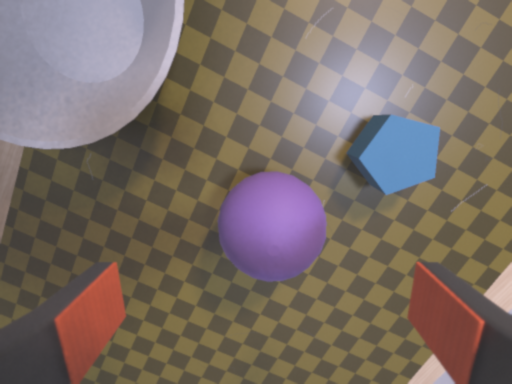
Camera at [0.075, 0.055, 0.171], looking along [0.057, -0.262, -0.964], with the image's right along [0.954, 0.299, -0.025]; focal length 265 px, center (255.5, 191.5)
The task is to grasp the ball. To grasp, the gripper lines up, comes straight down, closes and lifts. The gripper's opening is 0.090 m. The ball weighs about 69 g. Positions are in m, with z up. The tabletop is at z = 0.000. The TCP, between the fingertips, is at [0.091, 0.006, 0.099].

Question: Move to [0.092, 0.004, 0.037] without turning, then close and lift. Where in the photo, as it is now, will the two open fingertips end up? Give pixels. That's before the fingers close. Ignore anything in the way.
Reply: [181, 223] and [348, 222]

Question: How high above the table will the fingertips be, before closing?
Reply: 0.037 m

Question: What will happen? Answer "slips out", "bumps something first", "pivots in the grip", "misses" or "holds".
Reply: holds

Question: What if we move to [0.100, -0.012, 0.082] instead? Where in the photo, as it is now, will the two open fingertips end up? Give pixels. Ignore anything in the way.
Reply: [159, 308] and [388, 309]

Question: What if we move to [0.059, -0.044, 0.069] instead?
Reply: [69, 318] and [261, 319]
